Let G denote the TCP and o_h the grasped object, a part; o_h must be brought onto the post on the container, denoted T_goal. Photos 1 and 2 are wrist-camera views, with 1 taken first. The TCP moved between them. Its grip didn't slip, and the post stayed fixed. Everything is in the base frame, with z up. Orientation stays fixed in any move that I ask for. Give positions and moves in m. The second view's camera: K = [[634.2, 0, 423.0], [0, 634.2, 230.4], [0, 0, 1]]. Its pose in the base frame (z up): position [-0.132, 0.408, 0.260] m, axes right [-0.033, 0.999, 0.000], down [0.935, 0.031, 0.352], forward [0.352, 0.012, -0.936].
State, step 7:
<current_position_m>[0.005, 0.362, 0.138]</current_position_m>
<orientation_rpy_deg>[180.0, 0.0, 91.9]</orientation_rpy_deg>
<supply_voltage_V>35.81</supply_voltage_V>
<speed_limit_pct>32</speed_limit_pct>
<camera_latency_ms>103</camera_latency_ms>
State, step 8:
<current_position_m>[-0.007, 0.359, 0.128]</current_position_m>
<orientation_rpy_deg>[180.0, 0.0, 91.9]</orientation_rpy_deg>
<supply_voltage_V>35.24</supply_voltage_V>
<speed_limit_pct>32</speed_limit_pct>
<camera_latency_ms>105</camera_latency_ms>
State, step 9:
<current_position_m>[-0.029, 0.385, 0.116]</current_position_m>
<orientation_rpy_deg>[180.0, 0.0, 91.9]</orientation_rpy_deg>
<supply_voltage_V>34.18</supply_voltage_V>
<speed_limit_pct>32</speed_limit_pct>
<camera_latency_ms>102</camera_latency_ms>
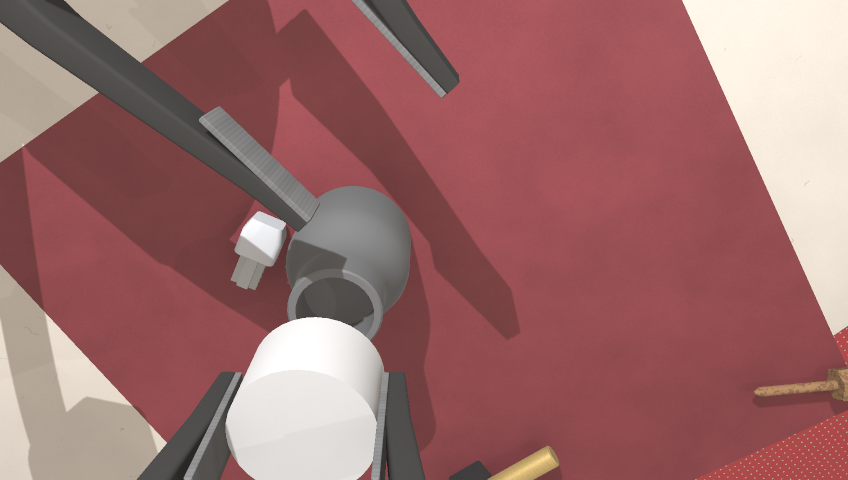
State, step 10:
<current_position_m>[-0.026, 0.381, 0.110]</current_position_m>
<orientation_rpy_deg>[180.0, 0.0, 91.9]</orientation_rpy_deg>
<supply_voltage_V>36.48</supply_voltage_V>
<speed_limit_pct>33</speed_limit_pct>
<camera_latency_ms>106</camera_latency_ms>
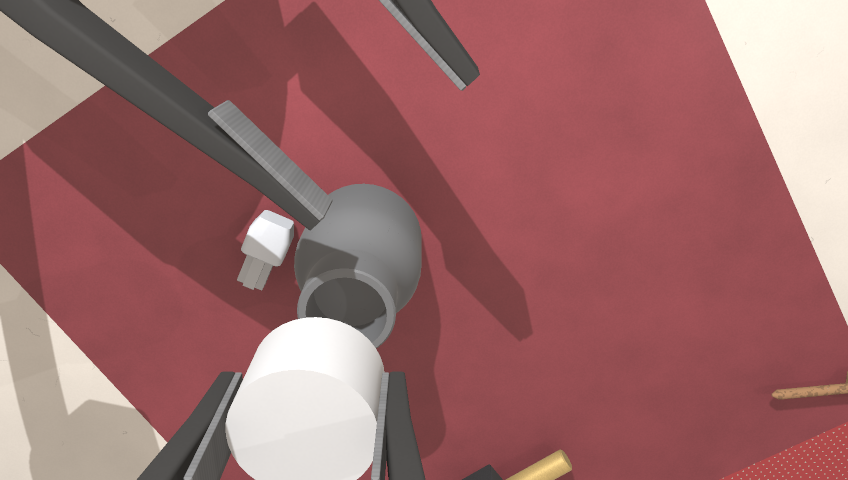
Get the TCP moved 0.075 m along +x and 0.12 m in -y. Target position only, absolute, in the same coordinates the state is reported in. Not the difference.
[0.049, 0.261, 0.110]
